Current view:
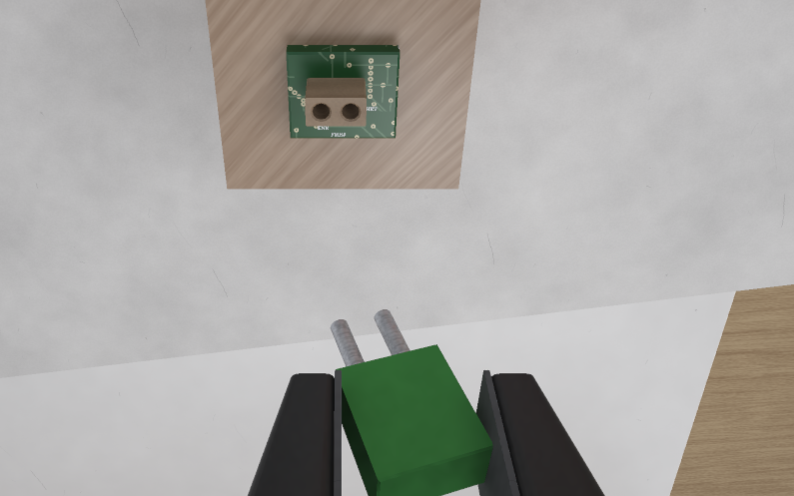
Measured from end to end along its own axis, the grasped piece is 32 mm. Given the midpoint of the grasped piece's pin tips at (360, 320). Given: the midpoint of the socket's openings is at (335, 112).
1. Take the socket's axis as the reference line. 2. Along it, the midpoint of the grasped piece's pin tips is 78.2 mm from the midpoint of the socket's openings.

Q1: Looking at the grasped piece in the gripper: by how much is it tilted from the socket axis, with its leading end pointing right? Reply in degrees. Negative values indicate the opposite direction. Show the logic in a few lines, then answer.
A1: Leading end at (360, 320)
30 mm back along its center line: (430, 471)
If it were straight, that would be at (366, 475)
The difference has a component of 65.3 px right
At about 7.23 px/mm, that's 65.3 / 7.23 = 9.0 mm
Its back end leans asin(9.0 / 30) = 17° that way, so its leading end points left
Final answer: -17

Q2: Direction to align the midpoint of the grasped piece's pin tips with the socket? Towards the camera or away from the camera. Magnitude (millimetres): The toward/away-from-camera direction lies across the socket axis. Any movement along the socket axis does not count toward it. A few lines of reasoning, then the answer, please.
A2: Leading end at (360, 320), socket at (335, 112)
Gap along the axis ≈ 78.2 mm
Pushed straight in, it lands at (353, 118)
Its miss has a component of 6.0 px away from the camera
Scale that way ≈ 3.32 px/mm
Offset = 6.0 / 3.32 = 1.8 mm
Final answer: towards, 1.8 mm

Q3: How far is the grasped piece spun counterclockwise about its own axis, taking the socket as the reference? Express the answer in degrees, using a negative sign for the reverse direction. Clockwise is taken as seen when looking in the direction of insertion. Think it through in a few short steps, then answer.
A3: Across its leading end, its midline runs from (330, 327) to (390, 314)
Matched to the socket, that would run from (330, 327) to (390, 314)
So it's rolled about 0°
Final answer: 0

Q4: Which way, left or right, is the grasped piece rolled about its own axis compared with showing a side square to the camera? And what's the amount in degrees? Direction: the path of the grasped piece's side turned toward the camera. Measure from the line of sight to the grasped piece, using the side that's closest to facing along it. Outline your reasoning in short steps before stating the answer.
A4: Across its leading end, its midline runs from (330, 327) to (390, 314)
Square to the camera, that would run from (332, 334) to (389, 307)
So it's rolled about 18° right
Final answer: right, 18°

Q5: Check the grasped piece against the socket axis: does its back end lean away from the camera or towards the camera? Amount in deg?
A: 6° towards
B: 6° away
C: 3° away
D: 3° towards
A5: C

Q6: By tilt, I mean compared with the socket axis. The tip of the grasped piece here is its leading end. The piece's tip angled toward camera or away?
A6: toward

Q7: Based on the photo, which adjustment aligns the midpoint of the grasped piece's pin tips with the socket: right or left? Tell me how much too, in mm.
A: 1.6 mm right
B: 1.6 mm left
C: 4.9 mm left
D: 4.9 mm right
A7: C

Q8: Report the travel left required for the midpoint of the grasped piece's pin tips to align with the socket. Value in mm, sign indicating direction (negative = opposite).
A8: 4.9
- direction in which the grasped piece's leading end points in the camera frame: [-0.30, -0.57, 0.76]
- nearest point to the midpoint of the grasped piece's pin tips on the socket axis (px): (332, 313)
